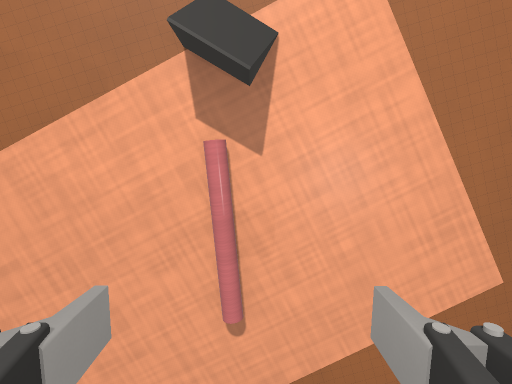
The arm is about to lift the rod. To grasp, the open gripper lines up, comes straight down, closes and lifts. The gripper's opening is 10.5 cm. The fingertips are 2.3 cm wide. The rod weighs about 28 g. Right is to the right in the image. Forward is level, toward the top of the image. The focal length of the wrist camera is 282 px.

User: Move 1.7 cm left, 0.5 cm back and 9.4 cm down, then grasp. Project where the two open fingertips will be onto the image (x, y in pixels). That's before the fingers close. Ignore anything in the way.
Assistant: (151, 247) and (295, 248)

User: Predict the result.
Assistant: The fingers miss it, and close on air.

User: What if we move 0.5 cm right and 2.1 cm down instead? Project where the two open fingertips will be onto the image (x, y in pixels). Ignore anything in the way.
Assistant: (143, 288) and (364, 289)

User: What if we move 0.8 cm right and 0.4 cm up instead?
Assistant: (125, 318) and (397, 318)
